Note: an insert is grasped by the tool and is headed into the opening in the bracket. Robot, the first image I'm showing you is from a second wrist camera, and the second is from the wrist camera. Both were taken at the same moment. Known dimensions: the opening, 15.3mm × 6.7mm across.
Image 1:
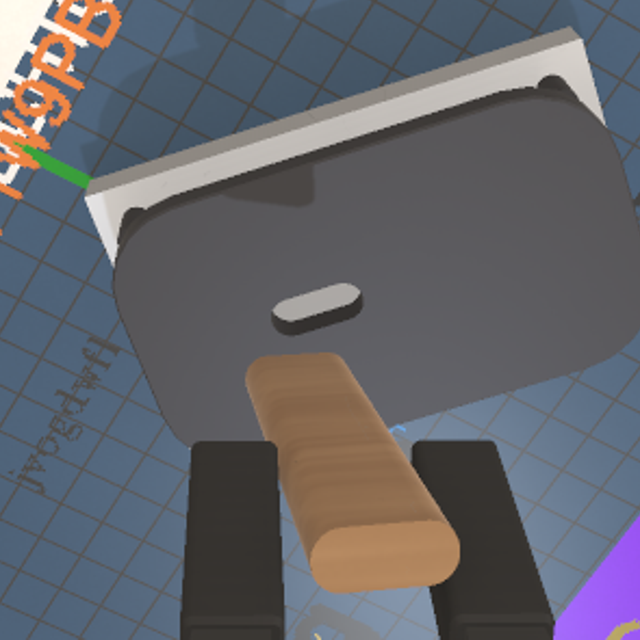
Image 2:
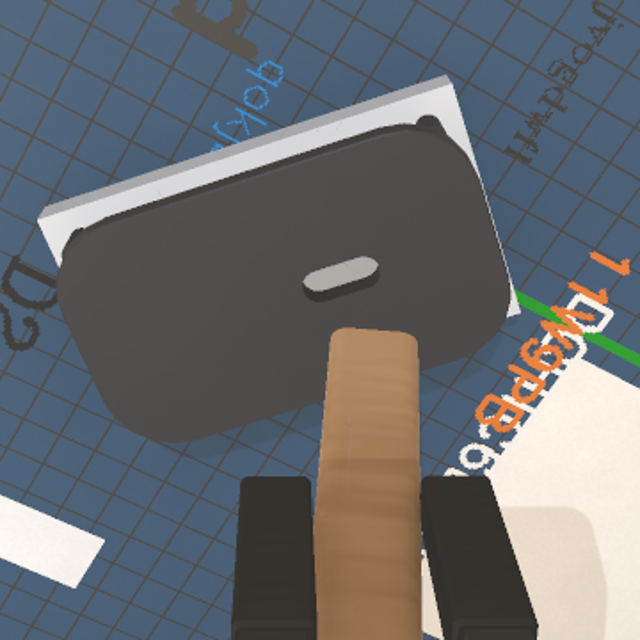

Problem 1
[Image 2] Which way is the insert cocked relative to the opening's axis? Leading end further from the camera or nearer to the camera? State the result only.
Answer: nearer
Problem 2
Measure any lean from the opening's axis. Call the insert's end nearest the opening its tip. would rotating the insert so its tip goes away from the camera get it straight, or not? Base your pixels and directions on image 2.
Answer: yes
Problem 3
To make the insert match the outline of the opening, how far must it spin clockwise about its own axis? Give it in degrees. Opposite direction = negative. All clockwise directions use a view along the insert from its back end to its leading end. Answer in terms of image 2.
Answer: -19
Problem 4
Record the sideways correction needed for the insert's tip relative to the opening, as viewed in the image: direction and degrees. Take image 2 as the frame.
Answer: Left, 10°
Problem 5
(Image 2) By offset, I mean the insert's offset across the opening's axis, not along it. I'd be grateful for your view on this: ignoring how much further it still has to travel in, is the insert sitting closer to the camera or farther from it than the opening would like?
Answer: farther
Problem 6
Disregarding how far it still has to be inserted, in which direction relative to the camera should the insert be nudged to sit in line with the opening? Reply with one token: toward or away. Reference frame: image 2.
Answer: toward
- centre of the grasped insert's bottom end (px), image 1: (296, 376)
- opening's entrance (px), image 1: (317, 309)
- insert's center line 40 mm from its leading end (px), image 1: (361, 508)
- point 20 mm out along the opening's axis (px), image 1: (326, 388)
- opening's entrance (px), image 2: (341, 279)
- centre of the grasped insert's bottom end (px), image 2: (374, 342)
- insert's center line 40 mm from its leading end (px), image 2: (364, 581)
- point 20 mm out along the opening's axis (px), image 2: (350, 338)
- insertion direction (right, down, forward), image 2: [-0.02, -0.28, 0.96]
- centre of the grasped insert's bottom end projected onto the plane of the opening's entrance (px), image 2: (363, 286)
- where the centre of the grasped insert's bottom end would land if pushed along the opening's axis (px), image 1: (291, 302)
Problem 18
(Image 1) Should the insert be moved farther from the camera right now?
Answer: Yes
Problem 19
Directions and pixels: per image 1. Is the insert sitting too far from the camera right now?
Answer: No
